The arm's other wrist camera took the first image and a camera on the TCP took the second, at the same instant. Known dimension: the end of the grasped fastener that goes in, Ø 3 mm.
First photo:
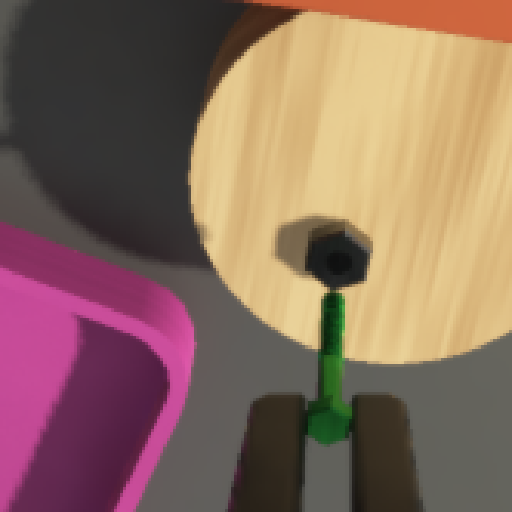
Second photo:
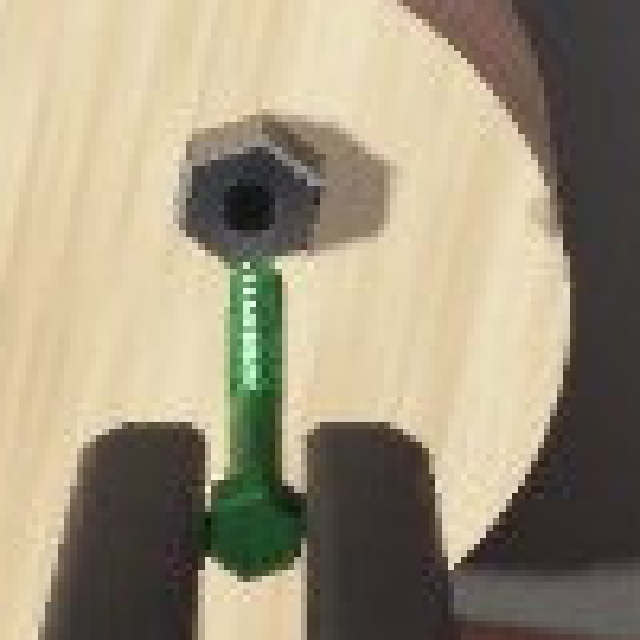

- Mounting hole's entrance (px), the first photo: (338, 262)
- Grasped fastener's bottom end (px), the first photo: (333, 300)
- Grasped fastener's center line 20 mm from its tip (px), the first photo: (329, 400)
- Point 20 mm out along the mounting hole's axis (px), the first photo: (336, 349)
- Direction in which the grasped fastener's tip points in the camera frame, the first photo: [0.01, -0.38, 0.92]
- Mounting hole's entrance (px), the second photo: (248, 208)
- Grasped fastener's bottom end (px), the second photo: (256, 281)
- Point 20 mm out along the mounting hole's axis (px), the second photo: (242, 407)
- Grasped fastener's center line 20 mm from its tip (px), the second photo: (254, 483)
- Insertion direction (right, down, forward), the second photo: [0.00, -0.35, 0.94]
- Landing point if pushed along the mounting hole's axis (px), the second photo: (258, 202)
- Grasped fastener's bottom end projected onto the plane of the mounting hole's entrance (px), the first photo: (334, 265)
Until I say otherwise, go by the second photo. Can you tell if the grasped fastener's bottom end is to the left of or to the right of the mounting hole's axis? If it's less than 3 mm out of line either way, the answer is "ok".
ok
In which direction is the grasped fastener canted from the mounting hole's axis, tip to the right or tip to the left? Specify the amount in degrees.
Left, 1°
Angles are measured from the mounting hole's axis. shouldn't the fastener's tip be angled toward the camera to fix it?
yes
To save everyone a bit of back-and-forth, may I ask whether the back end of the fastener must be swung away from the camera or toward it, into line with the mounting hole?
Away
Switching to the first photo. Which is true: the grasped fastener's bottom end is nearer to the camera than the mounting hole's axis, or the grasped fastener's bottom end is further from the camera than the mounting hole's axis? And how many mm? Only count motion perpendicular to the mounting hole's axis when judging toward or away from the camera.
0 mm
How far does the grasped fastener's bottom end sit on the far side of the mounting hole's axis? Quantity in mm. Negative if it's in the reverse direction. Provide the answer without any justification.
0
